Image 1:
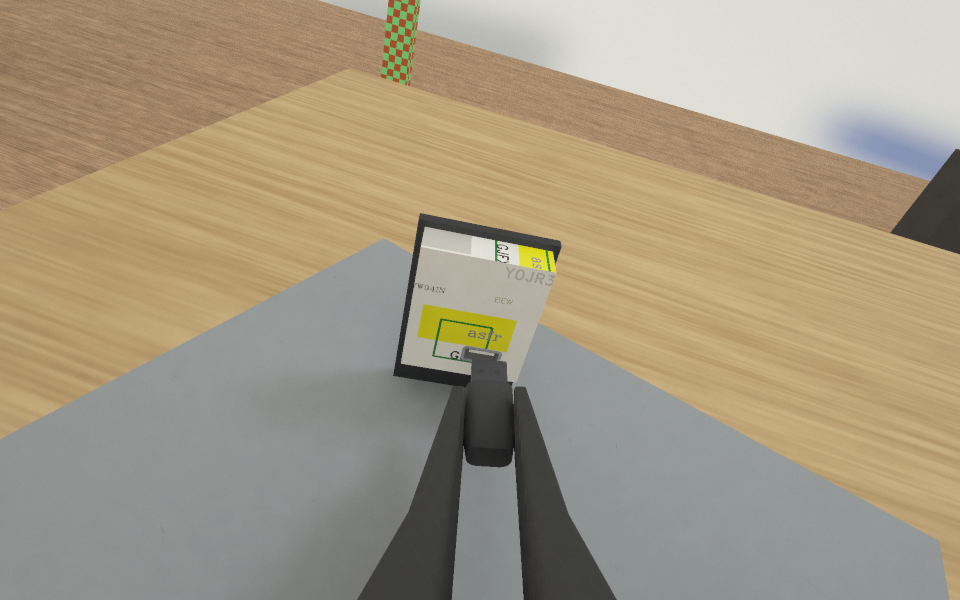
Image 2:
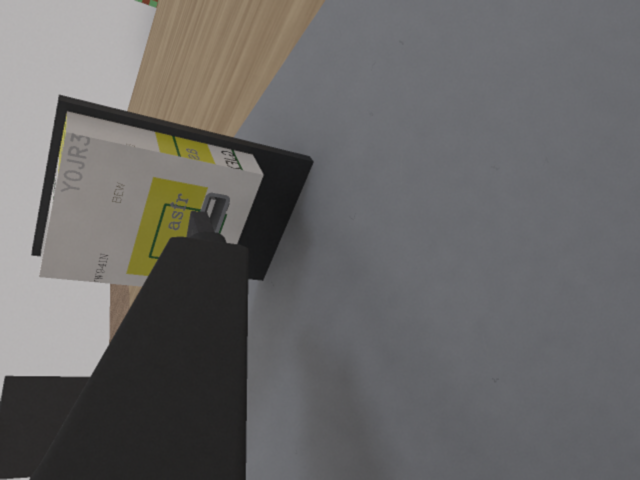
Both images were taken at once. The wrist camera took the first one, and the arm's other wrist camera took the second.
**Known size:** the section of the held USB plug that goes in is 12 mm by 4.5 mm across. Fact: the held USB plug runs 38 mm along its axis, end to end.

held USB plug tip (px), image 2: (195, 229)
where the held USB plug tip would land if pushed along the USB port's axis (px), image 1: (488, 342)

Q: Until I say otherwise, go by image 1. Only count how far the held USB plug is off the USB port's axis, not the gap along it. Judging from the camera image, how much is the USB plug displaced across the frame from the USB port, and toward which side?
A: 2.8 mm toward the right

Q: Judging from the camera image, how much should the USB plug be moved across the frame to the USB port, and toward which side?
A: 2.8 mm toward the left

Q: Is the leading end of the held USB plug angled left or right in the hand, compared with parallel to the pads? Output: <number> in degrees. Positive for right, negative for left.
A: 0
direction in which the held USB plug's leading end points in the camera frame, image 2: [-0.34, -0.56, 0.75]

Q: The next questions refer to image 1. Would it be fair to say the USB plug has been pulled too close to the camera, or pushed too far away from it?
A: pulled

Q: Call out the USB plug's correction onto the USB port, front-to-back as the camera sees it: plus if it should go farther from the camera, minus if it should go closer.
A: +6.8 mm
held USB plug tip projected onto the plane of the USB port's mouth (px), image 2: (189, 207)

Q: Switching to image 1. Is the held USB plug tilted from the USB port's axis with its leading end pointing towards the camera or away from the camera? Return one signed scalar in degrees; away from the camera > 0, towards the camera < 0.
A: 0
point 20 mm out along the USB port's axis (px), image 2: (225, 255)
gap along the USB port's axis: 11.6 mm
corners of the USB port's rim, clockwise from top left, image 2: (209, 195), (226, 198), (214, 234), (197, 231)
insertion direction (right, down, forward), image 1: [0.02, -0.60, 0.80]
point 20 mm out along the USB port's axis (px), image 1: (480, 396)

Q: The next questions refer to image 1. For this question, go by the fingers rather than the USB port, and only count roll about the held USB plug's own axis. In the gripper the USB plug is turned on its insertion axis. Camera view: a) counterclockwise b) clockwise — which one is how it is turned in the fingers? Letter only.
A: b
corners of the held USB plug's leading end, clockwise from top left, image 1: (472, 358), (506, 361), (505, 370), (471, 367)

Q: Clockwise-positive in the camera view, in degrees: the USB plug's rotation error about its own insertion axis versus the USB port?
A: -7°
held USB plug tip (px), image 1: (488, 364)
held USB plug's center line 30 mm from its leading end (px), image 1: (489, 434)
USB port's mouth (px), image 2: (212, 215)
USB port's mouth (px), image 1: (481, 355)
